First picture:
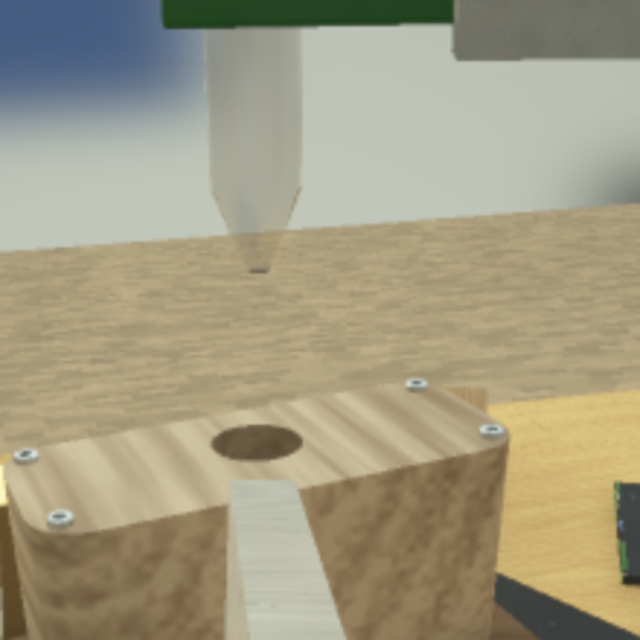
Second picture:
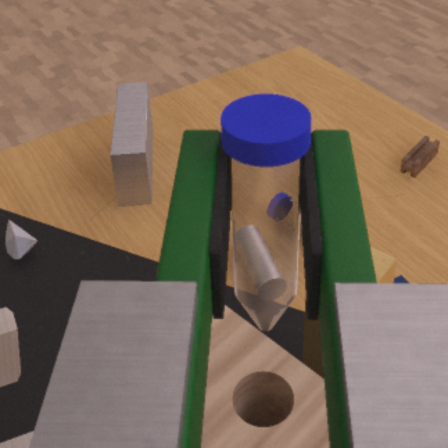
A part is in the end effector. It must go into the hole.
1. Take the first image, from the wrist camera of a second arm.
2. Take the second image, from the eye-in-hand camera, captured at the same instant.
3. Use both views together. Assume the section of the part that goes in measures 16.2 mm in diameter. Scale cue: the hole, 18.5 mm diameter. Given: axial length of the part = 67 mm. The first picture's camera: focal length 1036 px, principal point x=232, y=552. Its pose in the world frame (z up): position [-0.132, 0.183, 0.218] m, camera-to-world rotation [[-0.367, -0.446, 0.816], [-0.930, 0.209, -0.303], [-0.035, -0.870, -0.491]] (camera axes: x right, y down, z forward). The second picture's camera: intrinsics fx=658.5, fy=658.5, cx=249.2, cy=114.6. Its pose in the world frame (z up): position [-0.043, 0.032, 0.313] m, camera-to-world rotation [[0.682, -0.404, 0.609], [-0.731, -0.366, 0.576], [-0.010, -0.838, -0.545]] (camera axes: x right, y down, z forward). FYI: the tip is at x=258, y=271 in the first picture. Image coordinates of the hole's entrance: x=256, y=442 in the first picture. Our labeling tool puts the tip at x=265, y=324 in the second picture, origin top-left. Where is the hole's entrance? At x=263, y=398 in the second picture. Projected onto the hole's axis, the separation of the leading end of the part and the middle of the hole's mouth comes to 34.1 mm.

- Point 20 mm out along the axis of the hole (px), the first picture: x=254, y=345
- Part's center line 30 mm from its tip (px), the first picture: x=253, y=93
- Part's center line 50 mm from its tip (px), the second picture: x=265, y=178
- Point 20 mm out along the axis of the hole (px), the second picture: x=263, y=355
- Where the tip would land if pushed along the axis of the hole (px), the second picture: x=265, y=401
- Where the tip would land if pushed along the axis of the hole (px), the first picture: x=262, y=442
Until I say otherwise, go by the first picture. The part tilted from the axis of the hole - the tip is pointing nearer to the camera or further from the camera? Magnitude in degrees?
0°
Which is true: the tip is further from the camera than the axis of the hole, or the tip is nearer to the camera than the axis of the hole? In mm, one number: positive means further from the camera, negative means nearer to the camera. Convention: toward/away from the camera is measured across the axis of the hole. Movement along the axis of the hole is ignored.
0.1
